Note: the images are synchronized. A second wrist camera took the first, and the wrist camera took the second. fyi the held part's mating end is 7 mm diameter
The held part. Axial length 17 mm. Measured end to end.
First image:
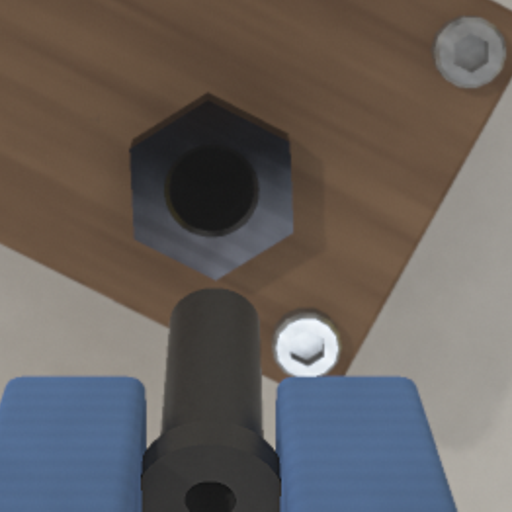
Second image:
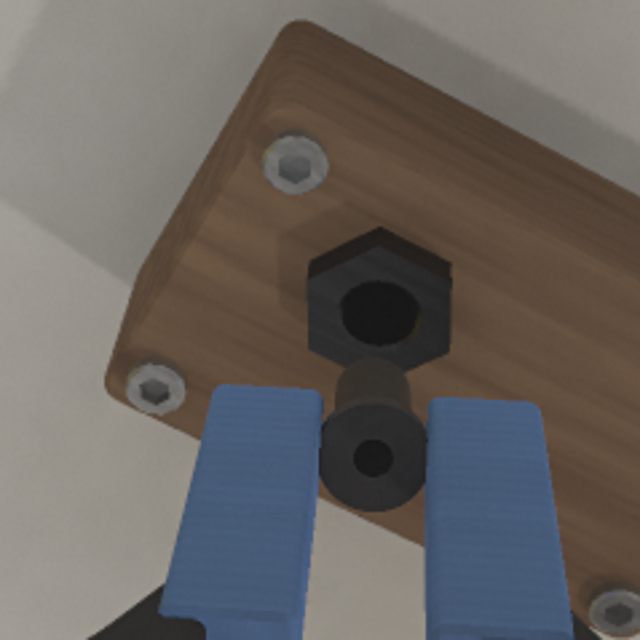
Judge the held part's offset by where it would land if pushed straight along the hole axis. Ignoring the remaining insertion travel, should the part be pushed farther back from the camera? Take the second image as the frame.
Yes.

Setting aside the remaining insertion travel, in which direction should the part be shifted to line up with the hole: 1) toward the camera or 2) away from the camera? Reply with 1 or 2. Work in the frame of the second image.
2

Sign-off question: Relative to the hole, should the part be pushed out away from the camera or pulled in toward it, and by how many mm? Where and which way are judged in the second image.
Out away from the camera, 5.1 mm

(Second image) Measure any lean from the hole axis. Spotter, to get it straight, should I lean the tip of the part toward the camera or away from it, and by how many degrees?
Toward the camera, 18°
